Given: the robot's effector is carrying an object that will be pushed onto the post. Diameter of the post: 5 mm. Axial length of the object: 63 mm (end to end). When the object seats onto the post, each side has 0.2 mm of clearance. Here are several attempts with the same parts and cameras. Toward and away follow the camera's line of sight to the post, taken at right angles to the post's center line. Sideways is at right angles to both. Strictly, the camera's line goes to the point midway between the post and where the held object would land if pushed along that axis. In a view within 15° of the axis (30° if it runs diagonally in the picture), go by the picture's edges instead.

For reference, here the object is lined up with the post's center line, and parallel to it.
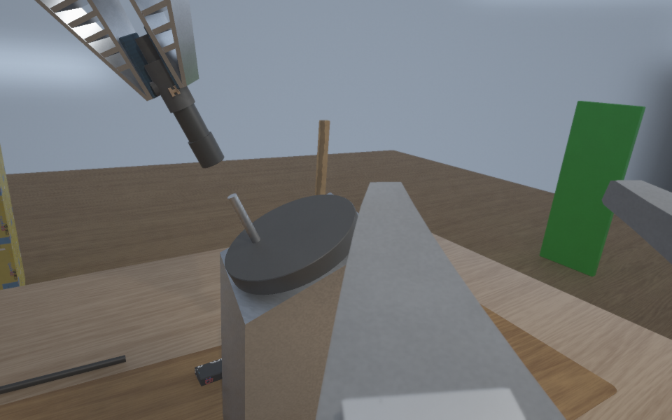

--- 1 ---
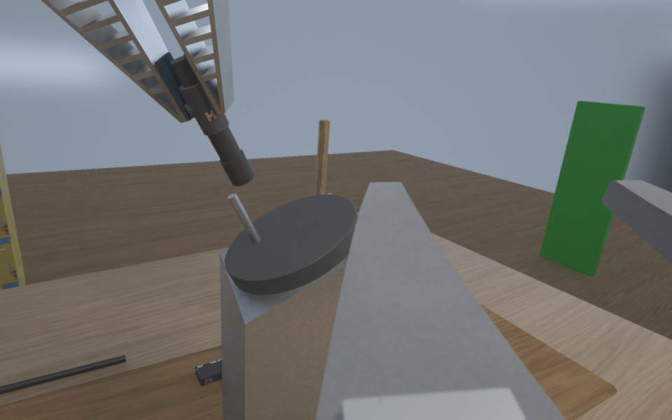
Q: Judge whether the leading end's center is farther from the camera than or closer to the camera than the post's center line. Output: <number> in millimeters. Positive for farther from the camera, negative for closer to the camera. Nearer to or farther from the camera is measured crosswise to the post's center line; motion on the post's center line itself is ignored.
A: -7
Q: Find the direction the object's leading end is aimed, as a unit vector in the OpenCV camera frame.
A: [0.29, 0.75, 0.59]

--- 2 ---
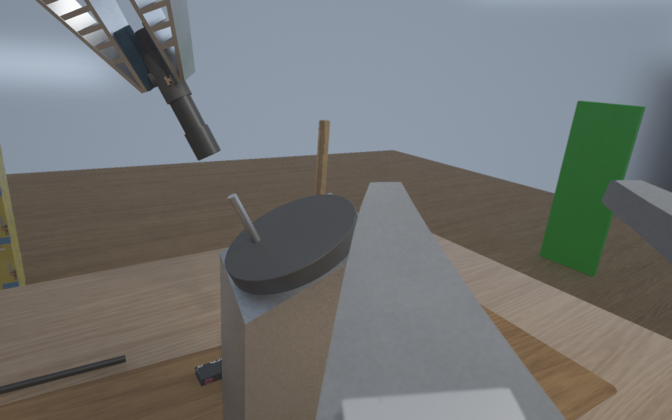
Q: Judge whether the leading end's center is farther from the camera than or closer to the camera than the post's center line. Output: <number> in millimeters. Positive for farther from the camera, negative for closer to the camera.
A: 0
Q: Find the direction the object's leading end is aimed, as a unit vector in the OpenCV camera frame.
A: [0.40, 0.88, 0.26]

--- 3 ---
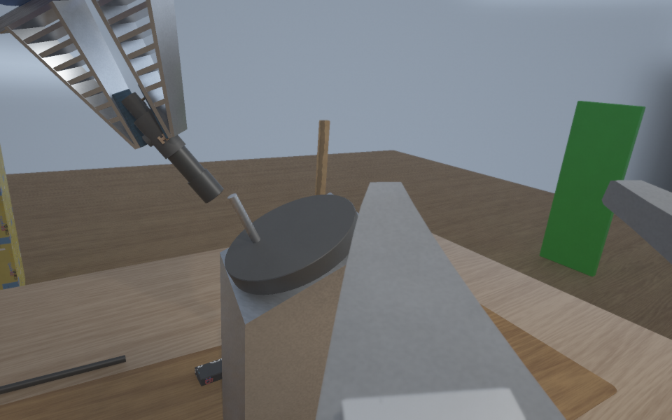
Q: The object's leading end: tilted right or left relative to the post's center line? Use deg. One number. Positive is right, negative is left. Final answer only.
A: 11
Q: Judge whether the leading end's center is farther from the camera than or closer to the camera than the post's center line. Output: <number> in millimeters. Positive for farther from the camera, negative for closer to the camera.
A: 7
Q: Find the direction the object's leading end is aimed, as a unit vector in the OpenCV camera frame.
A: [0.57, 0.75, 0.33]

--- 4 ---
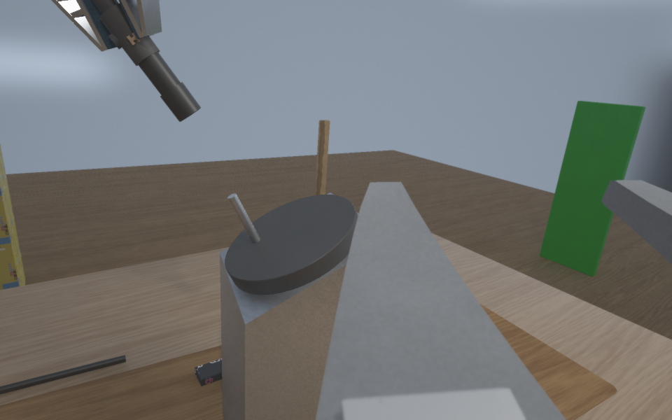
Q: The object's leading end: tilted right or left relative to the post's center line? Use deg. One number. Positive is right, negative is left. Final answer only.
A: 9
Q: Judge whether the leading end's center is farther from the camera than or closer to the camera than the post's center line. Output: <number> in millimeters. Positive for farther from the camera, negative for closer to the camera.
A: 2
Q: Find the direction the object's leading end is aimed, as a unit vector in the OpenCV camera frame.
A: [0.51, 0.77, 0.40]

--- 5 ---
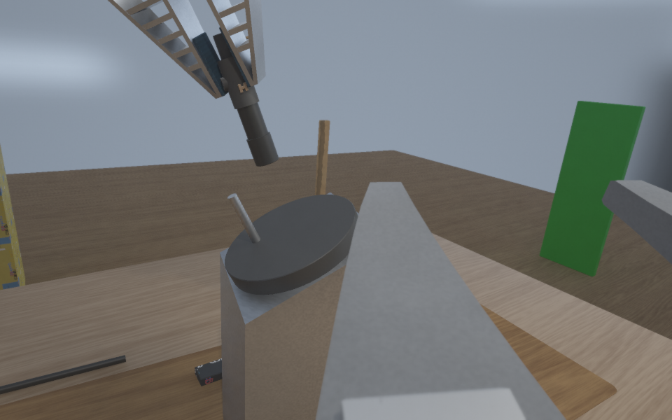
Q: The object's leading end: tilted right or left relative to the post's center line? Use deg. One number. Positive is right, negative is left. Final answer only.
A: -6
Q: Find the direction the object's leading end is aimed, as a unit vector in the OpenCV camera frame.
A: [0.28, 0.89, 0.36]

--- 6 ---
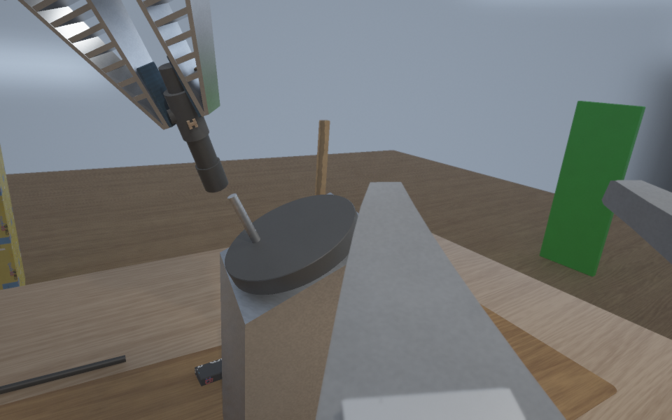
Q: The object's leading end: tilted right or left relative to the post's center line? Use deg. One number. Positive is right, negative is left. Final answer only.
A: -6
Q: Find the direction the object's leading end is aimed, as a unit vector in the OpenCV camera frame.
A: [0.15, 0.77, 0.63]

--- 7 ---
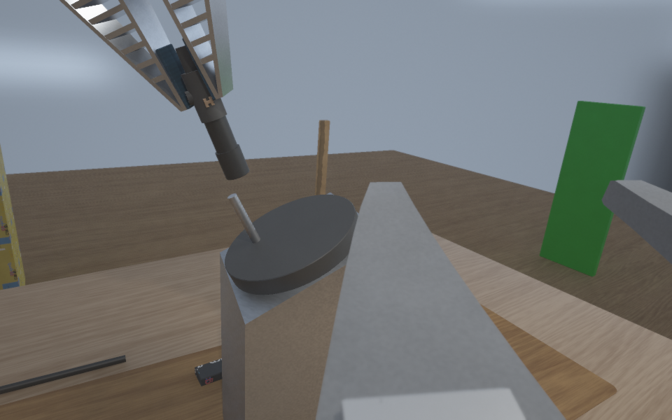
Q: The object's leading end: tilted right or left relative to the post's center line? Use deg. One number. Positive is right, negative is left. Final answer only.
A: -5
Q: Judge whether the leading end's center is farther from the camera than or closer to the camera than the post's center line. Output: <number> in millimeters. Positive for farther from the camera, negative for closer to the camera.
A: -7
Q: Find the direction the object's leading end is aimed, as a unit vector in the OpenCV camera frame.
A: [0.28, 0.86, 0.43]
